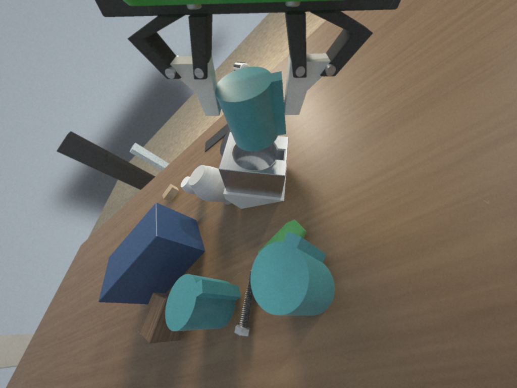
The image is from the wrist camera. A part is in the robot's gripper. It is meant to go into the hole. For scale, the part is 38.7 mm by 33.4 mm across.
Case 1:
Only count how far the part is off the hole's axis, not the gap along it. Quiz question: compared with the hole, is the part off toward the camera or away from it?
Away from it
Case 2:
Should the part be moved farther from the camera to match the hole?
No
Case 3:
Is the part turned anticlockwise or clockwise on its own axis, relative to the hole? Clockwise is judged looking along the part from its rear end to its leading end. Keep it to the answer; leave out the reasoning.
Anticlockwise
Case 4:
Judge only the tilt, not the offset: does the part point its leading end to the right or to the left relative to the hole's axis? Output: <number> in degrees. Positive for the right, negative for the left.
10
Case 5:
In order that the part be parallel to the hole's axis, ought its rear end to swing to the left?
No
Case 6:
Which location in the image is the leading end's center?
[256, 134]
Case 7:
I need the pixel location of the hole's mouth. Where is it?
[255, 151]
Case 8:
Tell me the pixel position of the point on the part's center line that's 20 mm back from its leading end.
[249, 110]
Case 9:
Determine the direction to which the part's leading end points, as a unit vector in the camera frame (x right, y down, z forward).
[0.19, 0.48, 0.85]
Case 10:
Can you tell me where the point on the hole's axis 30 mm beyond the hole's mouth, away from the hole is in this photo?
[253, 119]
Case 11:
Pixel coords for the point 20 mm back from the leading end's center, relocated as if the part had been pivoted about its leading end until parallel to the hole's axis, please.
[255, 110]
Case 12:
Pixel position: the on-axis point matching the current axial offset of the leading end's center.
[254, 140]
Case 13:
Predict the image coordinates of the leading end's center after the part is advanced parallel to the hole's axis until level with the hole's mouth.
[256, 145]
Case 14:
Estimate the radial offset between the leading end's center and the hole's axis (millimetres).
6.6 mm
